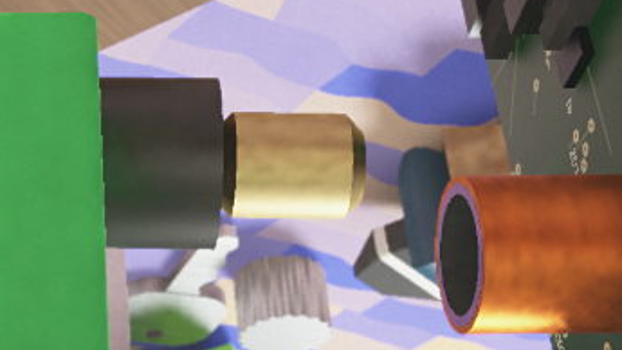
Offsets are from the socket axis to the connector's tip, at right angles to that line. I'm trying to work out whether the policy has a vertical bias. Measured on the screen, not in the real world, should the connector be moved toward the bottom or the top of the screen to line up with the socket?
Bottom
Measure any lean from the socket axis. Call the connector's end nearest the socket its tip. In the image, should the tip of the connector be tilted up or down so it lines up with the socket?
up
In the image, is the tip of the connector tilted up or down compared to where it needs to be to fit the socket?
down
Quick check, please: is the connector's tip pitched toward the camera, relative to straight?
Yes
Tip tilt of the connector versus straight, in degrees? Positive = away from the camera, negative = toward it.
-2.7°
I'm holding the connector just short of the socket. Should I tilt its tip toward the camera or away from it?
Away from the camera.
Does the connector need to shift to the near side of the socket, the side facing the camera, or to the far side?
near
